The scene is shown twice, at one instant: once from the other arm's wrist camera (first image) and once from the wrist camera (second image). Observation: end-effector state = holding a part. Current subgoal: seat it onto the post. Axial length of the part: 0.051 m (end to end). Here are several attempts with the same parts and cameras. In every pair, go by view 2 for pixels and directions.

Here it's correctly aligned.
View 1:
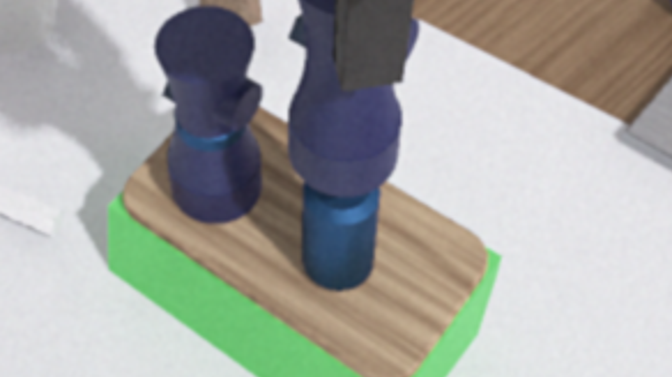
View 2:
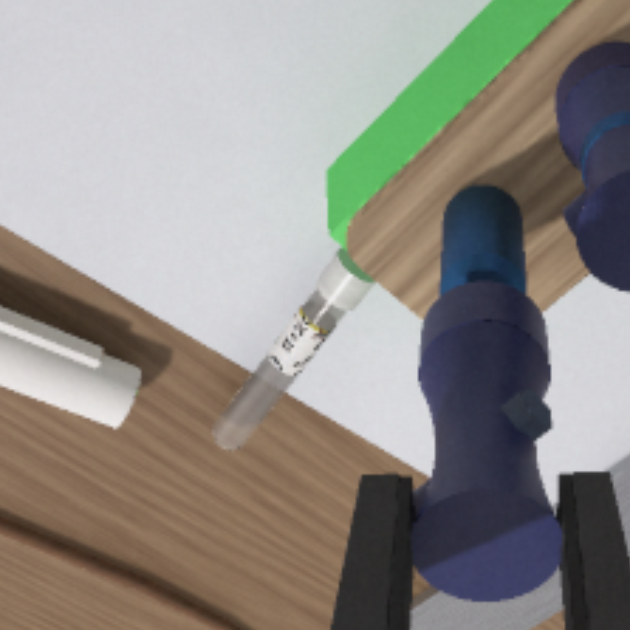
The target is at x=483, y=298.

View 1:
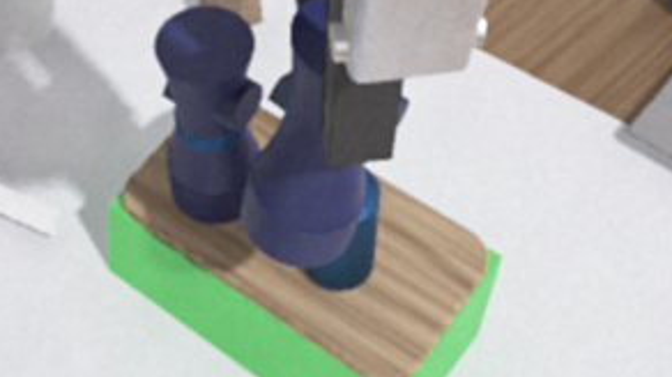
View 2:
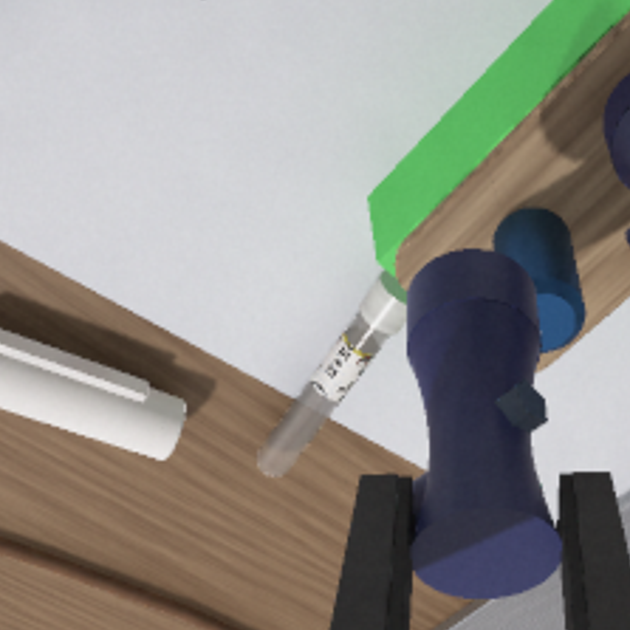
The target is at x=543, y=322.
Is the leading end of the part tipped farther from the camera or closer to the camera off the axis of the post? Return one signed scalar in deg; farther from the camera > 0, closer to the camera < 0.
-10
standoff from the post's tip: 10 mm

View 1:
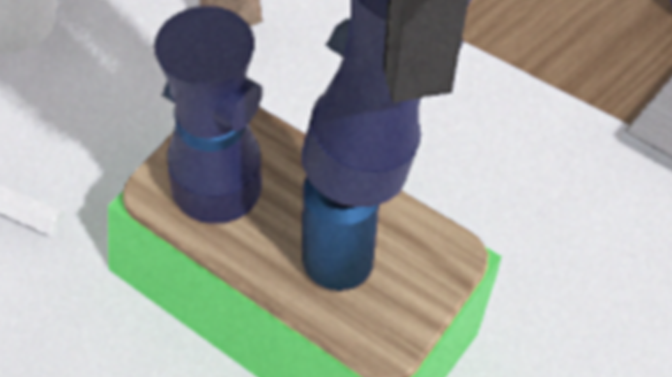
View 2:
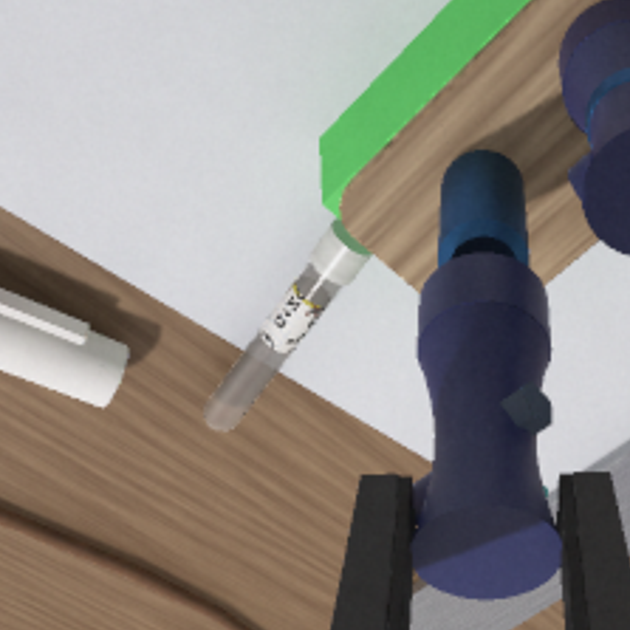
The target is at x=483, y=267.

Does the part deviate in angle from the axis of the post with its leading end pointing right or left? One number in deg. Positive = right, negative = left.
0

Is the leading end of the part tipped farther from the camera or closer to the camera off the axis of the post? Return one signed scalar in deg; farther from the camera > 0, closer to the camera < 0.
-8
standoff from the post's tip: 8 mm

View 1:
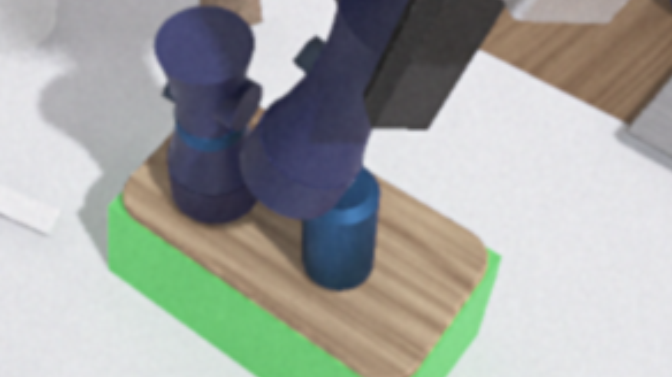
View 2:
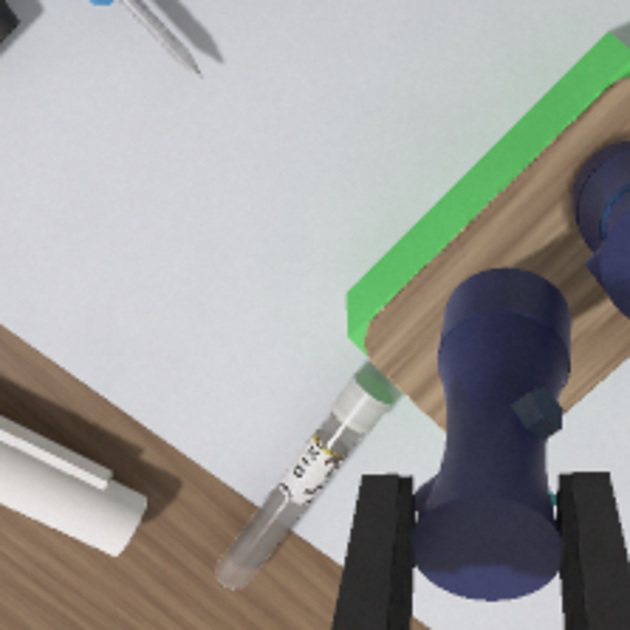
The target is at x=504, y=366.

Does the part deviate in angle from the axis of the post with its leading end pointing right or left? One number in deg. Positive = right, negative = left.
6

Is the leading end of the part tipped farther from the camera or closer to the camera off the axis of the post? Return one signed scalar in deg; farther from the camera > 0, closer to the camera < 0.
-19
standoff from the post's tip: 7 mm
